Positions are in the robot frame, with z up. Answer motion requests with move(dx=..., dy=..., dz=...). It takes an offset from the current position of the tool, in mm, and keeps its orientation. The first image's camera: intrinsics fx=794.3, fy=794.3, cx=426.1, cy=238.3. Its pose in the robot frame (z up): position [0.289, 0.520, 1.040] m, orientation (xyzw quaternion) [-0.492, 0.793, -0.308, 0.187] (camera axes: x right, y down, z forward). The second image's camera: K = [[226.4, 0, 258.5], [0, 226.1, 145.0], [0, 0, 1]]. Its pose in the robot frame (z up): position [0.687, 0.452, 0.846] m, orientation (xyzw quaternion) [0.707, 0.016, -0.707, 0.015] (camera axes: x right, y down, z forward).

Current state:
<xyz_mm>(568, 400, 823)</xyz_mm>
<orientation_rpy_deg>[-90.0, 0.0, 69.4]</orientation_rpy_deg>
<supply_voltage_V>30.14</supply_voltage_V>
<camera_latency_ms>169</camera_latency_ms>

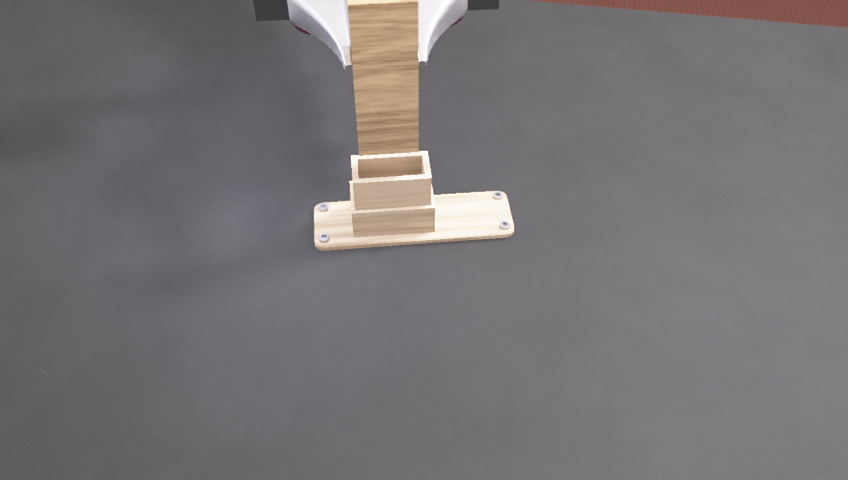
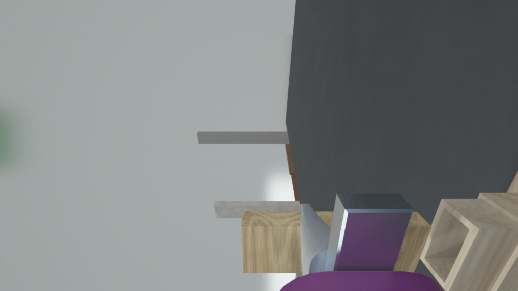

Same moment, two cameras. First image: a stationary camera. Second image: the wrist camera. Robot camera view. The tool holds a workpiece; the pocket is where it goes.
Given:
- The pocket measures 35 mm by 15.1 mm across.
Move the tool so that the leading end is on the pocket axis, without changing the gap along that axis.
move(dx=0, dy=-1, dz=0)
